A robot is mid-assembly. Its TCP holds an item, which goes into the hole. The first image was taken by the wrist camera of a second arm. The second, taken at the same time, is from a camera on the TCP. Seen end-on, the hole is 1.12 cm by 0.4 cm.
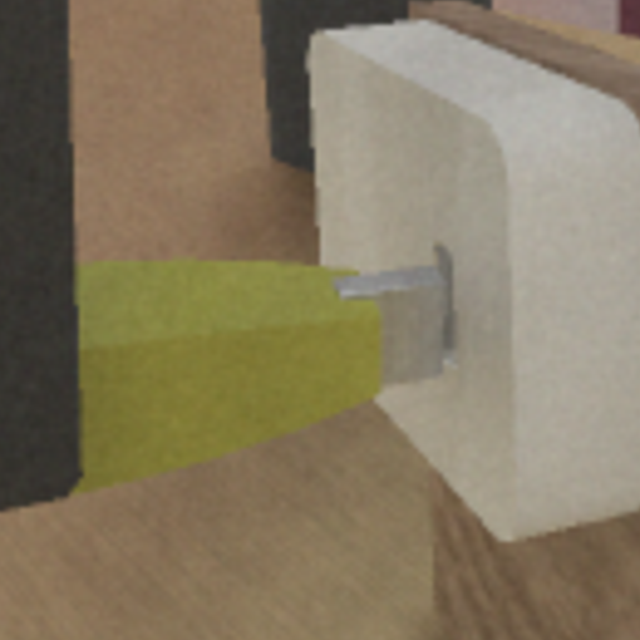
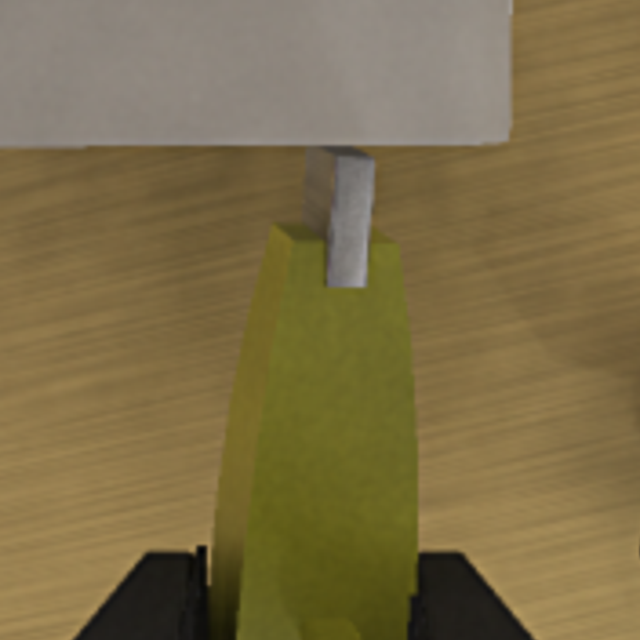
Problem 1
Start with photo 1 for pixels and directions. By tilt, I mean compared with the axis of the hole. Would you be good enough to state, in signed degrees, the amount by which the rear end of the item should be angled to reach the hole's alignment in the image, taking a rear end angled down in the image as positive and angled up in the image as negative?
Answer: +2°
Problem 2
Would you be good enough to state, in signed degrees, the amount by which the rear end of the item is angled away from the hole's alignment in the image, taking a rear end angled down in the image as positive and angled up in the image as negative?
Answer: -2°
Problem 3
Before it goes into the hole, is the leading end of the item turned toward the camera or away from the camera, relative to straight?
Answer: toward
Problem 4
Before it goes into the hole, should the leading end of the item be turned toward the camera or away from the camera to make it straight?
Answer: away
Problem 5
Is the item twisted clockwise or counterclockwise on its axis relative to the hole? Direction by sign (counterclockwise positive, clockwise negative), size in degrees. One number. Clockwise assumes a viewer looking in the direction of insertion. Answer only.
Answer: -12
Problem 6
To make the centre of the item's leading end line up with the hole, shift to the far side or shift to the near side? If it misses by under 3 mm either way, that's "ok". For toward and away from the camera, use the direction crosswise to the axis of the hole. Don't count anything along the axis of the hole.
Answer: Far side
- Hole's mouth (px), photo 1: (445, 305)
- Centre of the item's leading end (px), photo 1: (438, 321)
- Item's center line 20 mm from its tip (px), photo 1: (211, 355)
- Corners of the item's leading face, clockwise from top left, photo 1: (435, 265), (445, 282), (442, 375), (432, 358)
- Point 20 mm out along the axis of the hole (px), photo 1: (230, 343)
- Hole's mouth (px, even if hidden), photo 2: (278, 116)
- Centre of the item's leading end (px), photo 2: (340, 149)
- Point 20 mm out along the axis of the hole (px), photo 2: (279, 379)
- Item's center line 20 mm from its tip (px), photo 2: (321, 411)
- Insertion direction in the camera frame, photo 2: [0.00, -0.97, -0.23]
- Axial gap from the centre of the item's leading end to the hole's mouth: 2 mm
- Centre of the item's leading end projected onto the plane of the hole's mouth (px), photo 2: (340, 116)
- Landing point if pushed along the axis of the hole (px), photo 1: (464, 316)
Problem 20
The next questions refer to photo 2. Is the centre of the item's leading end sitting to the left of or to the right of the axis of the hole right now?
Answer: Right
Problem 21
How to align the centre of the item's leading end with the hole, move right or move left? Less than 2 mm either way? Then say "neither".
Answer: Left
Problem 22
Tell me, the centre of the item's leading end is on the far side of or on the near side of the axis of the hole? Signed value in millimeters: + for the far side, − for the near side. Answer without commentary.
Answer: 0
